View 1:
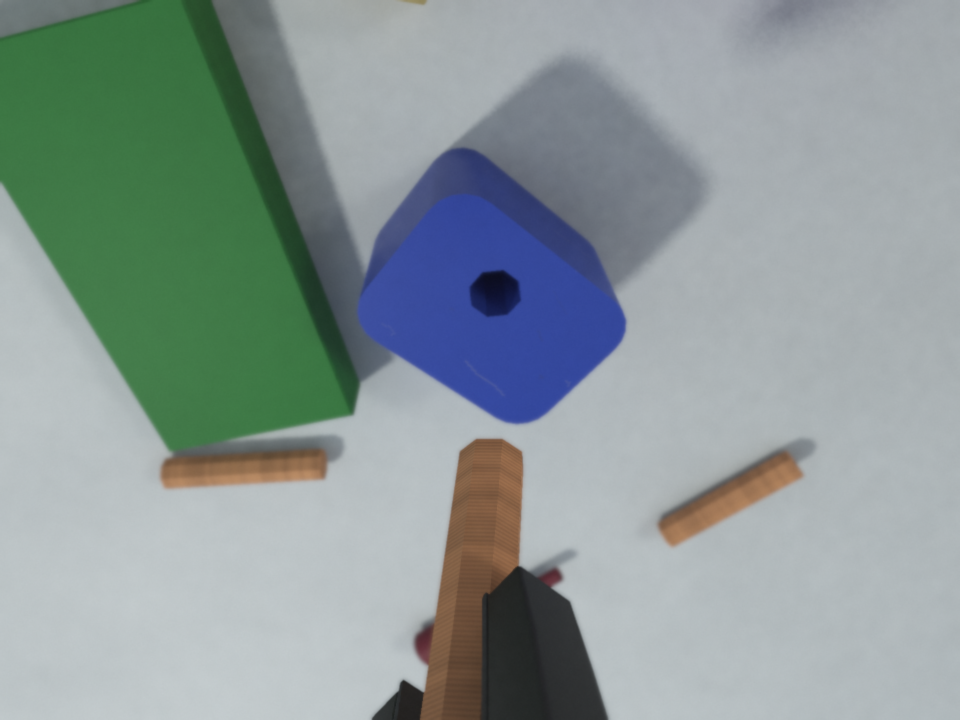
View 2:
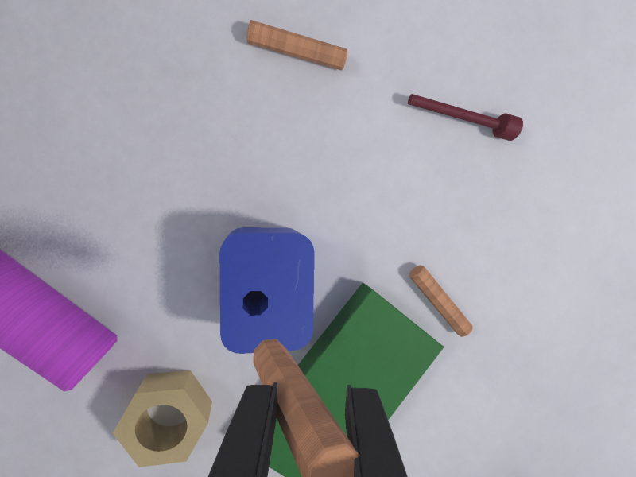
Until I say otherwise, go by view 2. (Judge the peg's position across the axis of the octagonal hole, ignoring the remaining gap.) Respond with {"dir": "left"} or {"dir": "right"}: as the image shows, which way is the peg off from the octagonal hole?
{"dir": "right"}

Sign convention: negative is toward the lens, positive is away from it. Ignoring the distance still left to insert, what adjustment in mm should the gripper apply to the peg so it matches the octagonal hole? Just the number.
-1.6

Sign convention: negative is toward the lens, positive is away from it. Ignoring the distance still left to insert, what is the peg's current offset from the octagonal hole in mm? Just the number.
1.6

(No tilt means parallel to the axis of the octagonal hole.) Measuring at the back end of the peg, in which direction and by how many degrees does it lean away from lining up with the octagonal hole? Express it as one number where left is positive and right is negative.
-10.1°

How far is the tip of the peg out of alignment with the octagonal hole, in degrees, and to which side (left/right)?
10.1 degrees, left

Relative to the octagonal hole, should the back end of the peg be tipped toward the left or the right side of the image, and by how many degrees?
Toward the left side, 10.1 degrees
